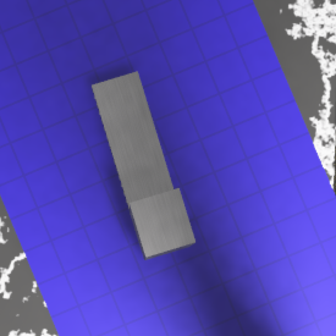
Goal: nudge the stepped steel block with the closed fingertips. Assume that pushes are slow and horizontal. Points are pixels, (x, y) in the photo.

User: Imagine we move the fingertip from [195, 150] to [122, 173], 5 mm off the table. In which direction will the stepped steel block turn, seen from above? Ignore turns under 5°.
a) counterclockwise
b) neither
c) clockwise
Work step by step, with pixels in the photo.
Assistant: In the photo, it goes mostly left.
The center of mass is at [149, 192].
The push's line passes above the center of mass.
Pushing left, above the center of mass, turns it counterclockwise.
Answer: a
